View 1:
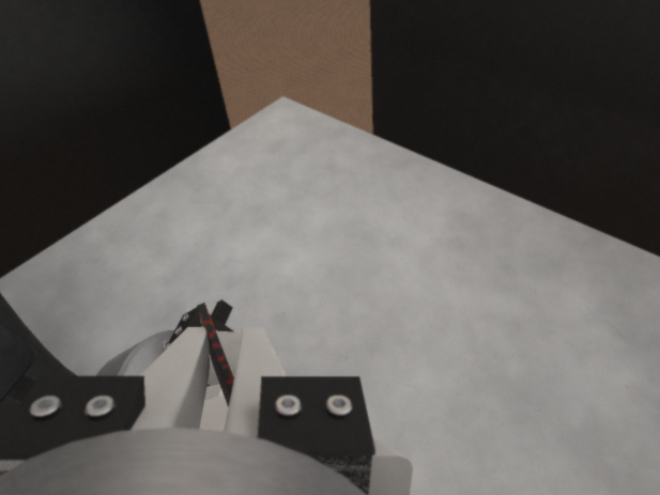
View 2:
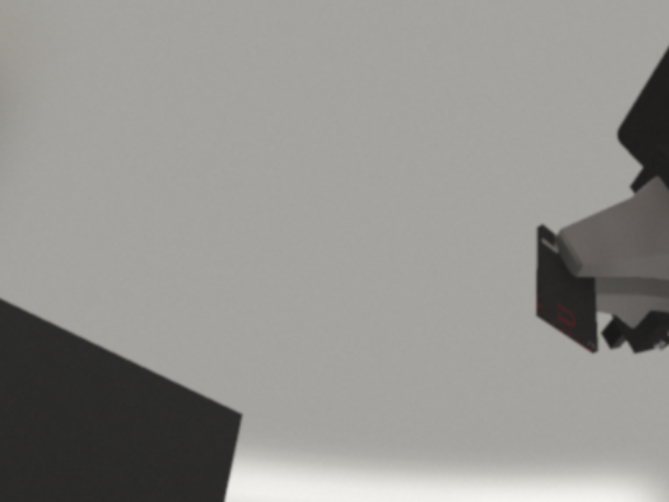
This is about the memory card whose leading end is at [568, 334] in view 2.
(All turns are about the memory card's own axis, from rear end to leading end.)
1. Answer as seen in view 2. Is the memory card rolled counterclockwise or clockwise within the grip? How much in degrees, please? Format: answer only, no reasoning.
clockwise, 25°
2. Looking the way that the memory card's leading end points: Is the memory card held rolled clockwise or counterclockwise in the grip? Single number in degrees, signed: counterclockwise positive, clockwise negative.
25
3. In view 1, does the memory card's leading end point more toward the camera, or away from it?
away
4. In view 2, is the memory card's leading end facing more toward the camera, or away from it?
toward
